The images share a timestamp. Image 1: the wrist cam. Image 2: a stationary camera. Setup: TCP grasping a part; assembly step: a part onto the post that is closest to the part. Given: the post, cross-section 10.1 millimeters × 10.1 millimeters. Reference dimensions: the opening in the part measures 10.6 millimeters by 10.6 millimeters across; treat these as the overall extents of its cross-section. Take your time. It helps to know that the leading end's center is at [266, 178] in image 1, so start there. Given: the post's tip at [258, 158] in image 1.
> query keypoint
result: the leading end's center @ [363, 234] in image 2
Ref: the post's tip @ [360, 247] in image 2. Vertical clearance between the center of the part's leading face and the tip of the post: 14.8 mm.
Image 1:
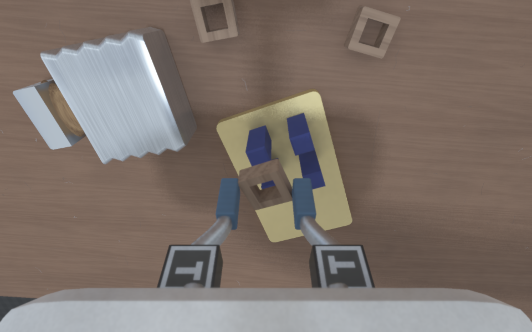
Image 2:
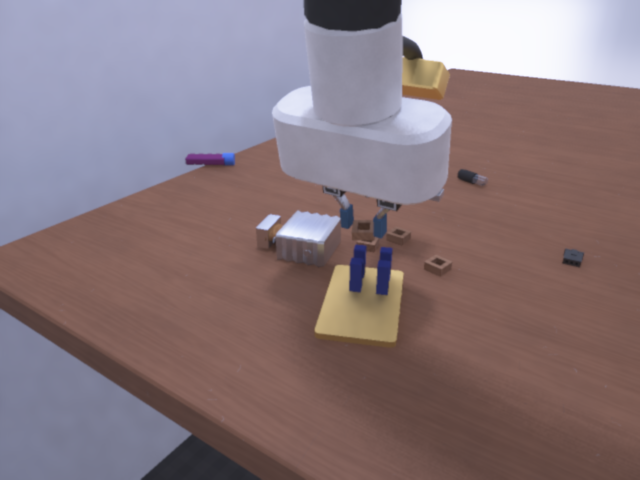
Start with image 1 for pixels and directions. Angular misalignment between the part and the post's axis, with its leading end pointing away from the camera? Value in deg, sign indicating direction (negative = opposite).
-9
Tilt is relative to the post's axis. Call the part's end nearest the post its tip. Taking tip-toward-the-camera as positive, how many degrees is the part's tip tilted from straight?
9 degrees
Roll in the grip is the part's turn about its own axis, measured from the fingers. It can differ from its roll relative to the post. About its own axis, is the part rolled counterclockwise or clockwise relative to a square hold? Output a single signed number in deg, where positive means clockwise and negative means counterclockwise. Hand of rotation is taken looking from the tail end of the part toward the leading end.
-22
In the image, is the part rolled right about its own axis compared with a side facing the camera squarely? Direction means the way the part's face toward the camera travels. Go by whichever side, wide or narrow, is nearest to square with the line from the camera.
no
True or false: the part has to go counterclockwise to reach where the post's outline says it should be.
False.
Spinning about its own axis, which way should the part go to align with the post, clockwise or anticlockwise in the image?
It should go clockwise.
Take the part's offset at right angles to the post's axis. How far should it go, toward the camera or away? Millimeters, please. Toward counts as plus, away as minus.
+2.0 mm
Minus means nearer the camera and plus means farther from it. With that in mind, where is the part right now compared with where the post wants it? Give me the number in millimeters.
+2.0 mm
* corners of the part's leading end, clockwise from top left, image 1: [238, 170], [278, 157], [292, 187], [255, 197]
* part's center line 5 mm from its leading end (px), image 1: [266, 186]
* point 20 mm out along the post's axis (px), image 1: [256, 181]
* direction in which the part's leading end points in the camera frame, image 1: [0.02, -0.63, 0.77]
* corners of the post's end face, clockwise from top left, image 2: [356, 244], [365, 245], [364, 250], [354, 249]
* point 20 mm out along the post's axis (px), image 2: [360, 226]
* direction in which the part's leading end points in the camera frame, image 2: [0.08, 0.80, 0.59]
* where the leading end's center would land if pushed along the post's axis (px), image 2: [363, 249]
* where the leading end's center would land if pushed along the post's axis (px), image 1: [266, 162]
